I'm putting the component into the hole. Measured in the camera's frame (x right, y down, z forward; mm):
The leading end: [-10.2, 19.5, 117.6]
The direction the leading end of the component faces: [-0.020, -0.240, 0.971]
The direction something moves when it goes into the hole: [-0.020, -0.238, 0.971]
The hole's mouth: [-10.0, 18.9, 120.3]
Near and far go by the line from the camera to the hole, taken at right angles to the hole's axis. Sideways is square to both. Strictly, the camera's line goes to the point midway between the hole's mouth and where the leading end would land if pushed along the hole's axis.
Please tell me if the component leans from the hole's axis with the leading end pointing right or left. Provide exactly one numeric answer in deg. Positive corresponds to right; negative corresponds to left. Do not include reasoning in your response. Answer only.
0

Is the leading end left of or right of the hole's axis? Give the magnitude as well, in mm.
left, 0.2 mm

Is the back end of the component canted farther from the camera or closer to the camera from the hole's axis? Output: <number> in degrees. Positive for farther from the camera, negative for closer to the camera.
0
